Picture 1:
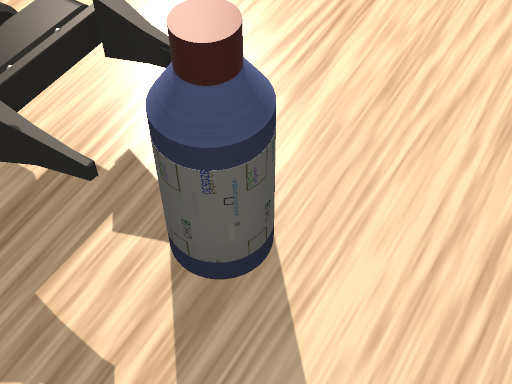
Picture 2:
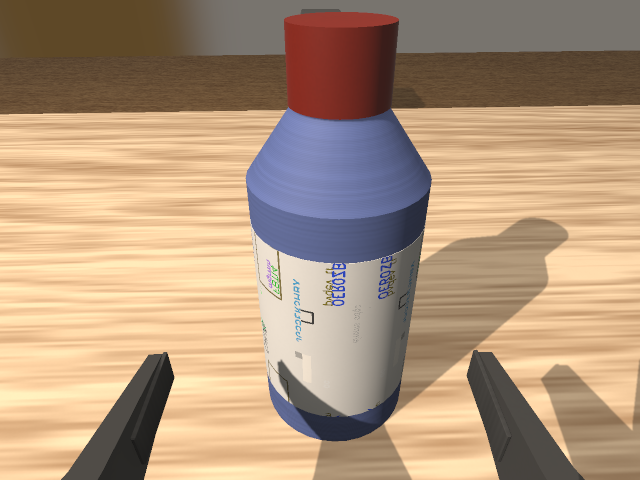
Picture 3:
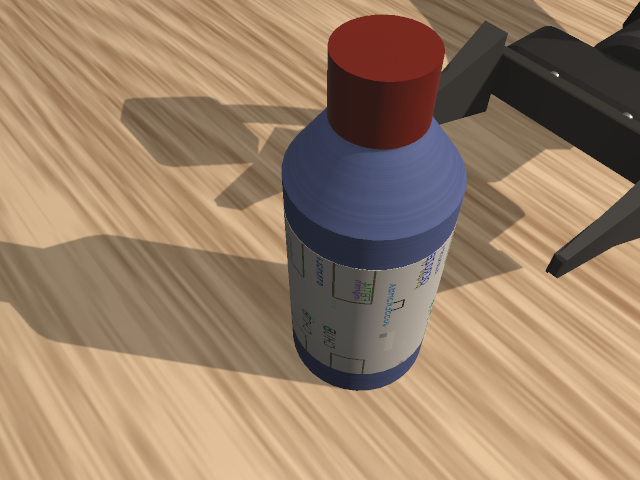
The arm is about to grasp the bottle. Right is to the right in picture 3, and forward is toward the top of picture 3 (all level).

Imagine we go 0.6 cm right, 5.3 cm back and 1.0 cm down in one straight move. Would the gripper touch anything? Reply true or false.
true
